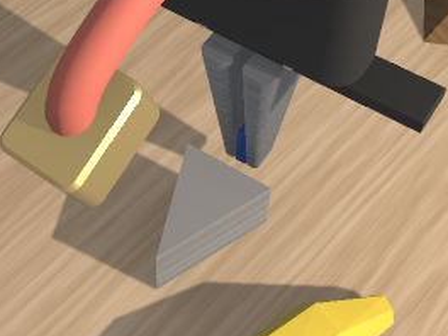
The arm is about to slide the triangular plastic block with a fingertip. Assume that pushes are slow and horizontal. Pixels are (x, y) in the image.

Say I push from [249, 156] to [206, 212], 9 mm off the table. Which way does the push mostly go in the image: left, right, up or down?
down

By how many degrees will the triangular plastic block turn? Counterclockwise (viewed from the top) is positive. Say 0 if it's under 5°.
0
